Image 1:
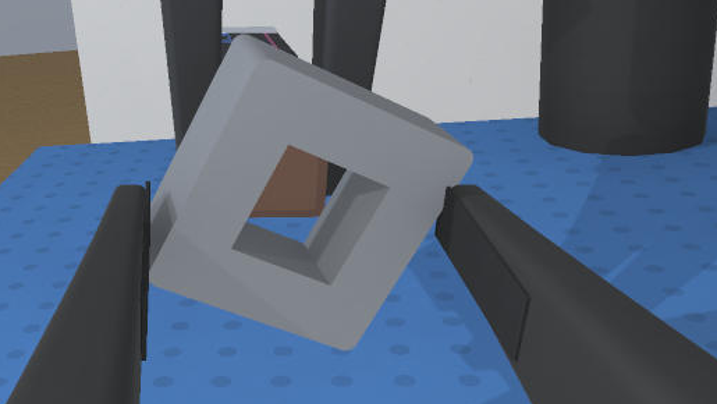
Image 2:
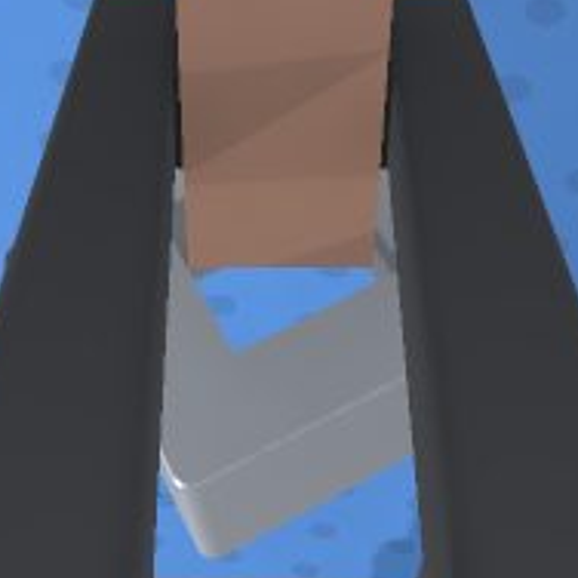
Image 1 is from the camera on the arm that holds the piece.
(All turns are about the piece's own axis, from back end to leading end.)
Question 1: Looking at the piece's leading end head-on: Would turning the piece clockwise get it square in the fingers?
yes
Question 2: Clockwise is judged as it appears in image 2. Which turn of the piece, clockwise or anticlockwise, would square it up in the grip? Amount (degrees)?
26° clockwise
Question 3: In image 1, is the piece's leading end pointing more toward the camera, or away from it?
away
